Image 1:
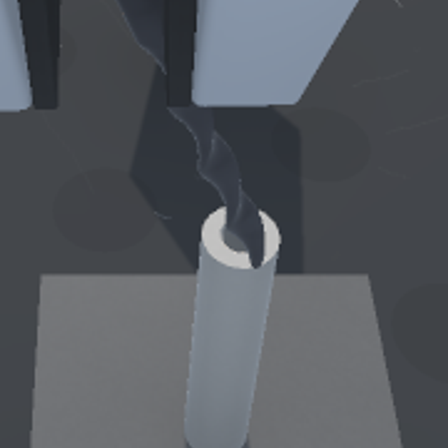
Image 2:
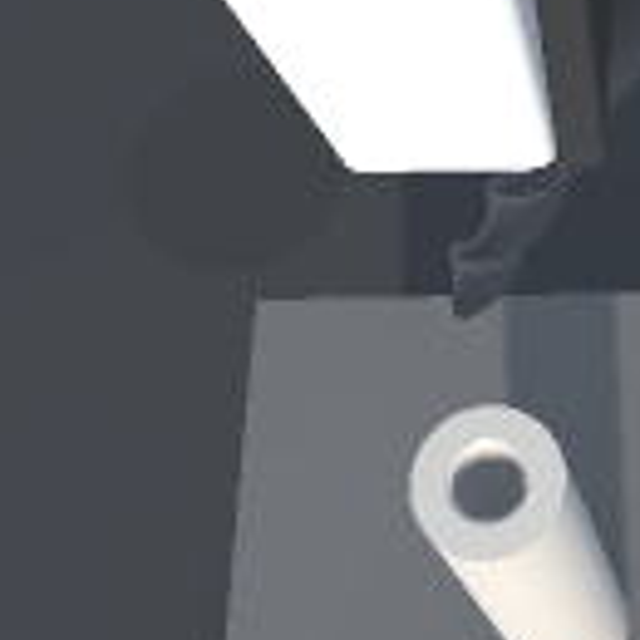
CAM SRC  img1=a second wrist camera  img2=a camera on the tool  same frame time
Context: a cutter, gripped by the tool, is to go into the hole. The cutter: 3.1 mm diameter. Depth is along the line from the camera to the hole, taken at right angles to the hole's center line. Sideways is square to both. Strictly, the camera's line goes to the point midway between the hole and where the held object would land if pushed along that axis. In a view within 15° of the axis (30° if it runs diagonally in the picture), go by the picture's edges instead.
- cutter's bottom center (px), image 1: x=256, y=253
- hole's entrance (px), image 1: x=240, y=235
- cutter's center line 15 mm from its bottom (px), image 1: x=207, y=144
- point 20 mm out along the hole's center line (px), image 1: x=260, y=85
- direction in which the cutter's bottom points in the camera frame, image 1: [0.33, 0.68, 0.66]
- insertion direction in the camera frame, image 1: [-0.01, 0.74, 0.68]
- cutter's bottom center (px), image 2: x=467, y=288
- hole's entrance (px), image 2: x=487, y=482
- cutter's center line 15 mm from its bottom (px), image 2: x=543, y=160
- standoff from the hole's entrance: 7.1 mm
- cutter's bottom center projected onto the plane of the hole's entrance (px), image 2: x=489, y=335
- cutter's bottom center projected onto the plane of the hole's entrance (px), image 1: x=249, y=300

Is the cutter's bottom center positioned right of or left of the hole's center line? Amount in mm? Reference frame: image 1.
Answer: 1.6 mm right

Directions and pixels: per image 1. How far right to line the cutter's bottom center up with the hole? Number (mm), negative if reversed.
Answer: -1.6

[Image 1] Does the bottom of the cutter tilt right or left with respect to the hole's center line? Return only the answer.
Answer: right

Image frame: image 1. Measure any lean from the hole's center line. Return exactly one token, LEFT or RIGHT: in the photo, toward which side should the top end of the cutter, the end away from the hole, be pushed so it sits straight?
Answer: RIGHT

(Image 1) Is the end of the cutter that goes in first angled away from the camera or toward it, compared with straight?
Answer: away

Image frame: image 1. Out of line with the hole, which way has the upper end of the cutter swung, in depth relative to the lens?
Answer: Toward the lens

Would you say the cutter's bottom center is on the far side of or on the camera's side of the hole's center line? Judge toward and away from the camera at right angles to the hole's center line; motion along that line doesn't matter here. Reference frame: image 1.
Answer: camera's side

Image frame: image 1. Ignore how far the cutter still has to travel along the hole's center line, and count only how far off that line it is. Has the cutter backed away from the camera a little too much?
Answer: No

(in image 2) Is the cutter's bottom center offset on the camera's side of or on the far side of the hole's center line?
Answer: far side

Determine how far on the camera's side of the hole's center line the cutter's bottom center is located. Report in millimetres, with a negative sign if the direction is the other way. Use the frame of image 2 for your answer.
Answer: -6.3

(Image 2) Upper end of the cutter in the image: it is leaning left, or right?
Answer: right
